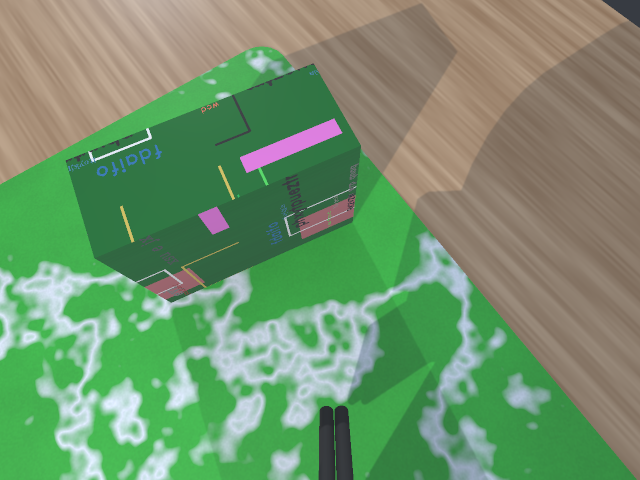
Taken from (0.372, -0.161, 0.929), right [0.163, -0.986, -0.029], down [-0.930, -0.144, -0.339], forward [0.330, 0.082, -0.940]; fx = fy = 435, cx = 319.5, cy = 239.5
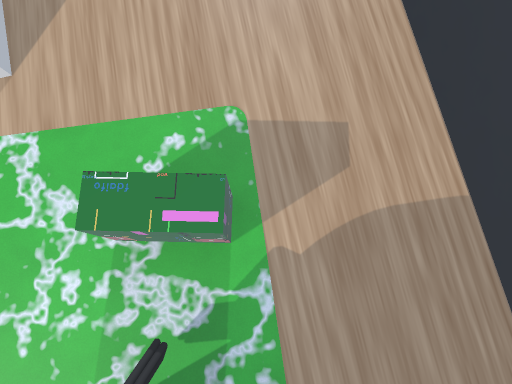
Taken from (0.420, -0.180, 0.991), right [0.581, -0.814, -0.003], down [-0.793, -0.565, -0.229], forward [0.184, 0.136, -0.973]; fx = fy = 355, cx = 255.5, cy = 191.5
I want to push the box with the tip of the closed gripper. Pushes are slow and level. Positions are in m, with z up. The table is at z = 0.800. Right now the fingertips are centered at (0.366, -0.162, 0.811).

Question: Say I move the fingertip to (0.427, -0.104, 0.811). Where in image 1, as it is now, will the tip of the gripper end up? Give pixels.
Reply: (176, 178)

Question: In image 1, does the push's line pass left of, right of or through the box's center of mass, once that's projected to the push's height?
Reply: Left of it

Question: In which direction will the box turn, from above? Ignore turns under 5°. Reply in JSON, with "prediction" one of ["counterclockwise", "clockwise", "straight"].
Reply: {"prediction": "clockwise"}

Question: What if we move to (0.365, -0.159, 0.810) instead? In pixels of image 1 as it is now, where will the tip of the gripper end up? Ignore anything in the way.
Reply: (321, 426)
